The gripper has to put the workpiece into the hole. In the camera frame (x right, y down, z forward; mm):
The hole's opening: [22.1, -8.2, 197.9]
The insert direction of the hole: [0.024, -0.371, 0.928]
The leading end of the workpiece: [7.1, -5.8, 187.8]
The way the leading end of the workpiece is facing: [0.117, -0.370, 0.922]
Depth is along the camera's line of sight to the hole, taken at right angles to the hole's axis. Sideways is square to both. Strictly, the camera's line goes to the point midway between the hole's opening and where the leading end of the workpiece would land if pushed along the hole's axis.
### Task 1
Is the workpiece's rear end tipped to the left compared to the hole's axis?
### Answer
Yes
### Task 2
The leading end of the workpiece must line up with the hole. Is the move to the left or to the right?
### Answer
Right
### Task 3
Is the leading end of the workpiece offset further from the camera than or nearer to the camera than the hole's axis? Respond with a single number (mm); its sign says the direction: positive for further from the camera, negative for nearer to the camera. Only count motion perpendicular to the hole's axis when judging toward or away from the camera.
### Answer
-3.8
